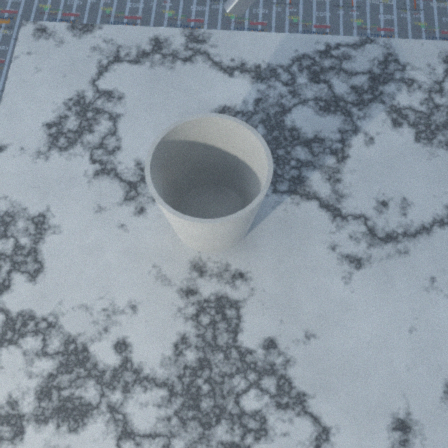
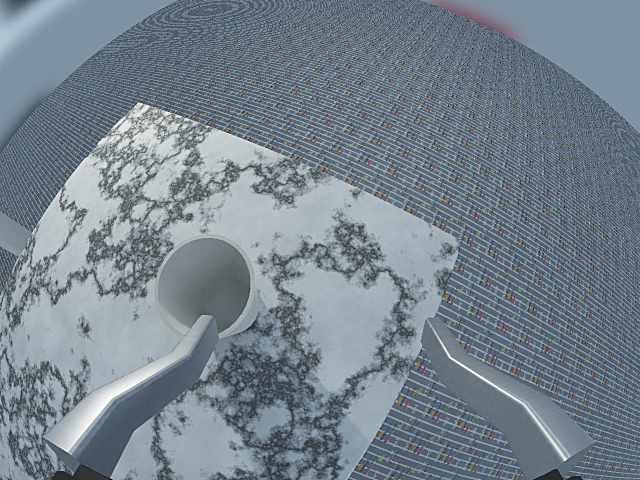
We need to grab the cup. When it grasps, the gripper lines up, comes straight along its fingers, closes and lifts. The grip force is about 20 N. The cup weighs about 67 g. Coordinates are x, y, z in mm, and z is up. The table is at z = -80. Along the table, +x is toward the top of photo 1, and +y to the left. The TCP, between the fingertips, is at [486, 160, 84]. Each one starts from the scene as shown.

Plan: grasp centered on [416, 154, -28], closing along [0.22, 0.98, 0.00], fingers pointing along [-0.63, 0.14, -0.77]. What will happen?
It slips out as the fingers close.

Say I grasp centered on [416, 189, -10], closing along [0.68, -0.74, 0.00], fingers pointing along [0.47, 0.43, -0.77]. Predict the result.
It slips out of the fingers as they lift.

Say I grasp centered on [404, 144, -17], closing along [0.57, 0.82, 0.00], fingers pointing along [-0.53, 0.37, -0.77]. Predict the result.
It's held firmly, and lifts cleanly.
